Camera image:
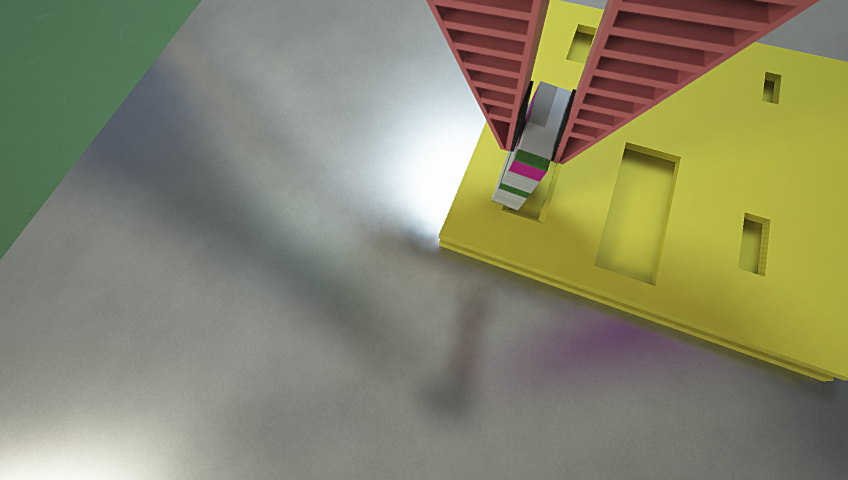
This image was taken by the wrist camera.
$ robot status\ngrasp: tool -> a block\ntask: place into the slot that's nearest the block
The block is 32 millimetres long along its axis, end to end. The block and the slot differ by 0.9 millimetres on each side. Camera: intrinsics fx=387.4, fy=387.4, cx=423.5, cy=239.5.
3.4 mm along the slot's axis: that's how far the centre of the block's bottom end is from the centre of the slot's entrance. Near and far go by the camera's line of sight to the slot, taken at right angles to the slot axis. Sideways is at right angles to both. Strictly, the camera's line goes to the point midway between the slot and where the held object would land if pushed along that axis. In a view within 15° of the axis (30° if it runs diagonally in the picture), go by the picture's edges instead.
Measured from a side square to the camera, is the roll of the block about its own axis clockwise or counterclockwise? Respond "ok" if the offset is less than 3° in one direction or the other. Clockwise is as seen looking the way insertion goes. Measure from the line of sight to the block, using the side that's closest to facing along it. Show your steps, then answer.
Across its bottom, its midline runs from (503, 167) to (527, 175)
Square to the camera, that would run from (504, 165) to (526, 177)
So it's rolled about 11° counterclockwise
=> counterclockwise
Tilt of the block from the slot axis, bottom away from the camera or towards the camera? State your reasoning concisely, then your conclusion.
If it were straight, the block would be seen about 33° from end-on
It's seen about 32° from end-on
Its tail end leans 33 - 32 = 1° towards the camera, so its bottom points away from the camera
=> away
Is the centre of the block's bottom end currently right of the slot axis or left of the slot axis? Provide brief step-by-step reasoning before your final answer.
Bottom at (515, 171), slot at (535, 177)
Gap along the axis ≈ 3.4 mm
Pushed straight in, it lands at (514, 176)
Its miss has a component of 20.8 px left
Scale that way ≈ 2.56 px/mm
Offset = 20.8 / 2.56 = 8.1 mm
=> left
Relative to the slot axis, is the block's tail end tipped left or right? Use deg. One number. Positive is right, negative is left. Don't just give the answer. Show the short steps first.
Bottom at (515, 171)
30 mm back along its center line: (541, 127)
If it were straight, that would be at (530, 121)
The difference has a component of 12.5 px right
At about 3.19 px/mm, that's 12.5 / 3.19 = 3.9 mm
Its tail end leans asin(3.9 / 30) = 7° that way, so its bottom points left
=> +7
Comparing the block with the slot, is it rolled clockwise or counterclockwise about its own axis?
counterclockwise
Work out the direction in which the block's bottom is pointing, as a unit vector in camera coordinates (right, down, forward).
[-0.05, 0.30, 0.95]
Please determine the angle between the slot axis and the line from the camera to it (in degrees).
33°
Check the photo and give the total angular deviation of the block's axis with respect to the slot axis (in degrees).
8°
